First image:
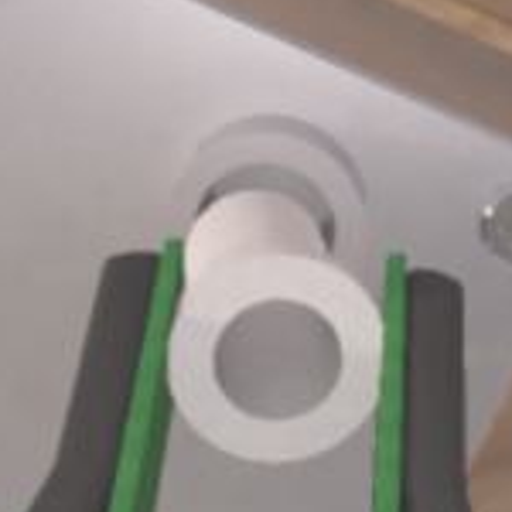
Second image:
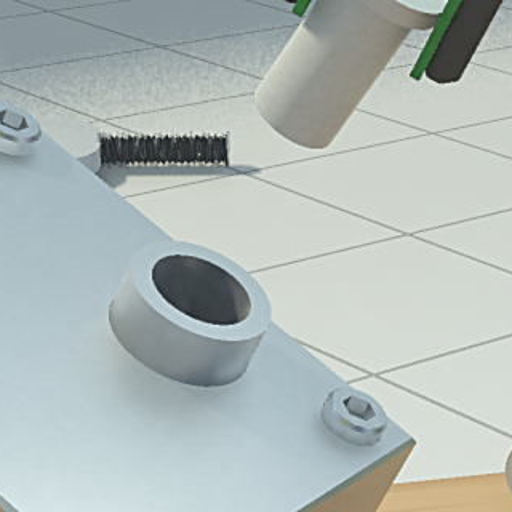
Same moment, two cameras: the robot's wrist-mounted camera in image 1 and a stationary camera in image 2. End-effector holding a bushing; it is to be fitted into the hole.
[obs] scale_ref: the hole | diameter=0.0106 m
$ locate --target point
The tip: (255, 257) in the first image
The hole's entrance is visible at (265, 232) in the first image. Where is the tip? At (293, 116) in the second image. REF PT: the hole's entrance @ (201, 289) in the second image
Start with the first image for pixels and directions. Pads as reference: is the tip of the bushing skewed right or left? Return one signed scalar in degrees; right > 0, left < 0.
-8
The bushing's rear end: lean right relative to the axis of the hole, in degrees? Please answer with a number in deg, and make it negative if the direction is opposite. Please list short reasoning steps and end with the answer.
Tip at (255, 257)
10 mm back along its center line: (266, 308)
If it were straight, that would be at (242, 306)
The difference has a component of 23.3 px right
At about 17.4 px/mm, that's 23.3 / 17.4 = 1.3 mm
Its rear end leans asin(1.3 / 10) = 7° that way, so its tip points left
Final answer: 7
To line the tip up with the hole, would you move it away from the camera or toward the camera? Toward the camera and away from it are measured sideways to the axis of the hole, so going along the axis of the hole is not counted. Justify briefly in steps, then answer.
The first image: tip at (255, 257), hole at (265, 232)
The second image: tip at (293, 116), hole at (201, 289)
Let g be the gap along the axis, d the offset away from the first image's camera, and s the offset to the right in the first image
s ≈ -0.3 mm
In the first image it looks 1.7 mm out along the axis: 0.28 g + 0.96 d = 1.7
In the second image it looks 18.7 mm out along the axis: 0.84 g - 0.53 d - 0.13 s = 18.7
Solving: g = 19.7 mm, d = -4.0 mm
Final answer: Away
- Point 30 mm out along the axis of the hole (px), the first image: (231, 372)
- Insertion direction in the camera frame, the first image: [0.04, -0.33, 0.94]
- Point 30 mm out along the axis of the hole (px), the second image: (322, 42)
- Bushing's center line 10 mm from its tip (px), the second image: (347, 38)
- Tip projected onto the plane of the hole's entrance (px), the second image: (217, 273)
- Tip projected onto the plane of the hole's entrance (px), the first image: (273, 180)
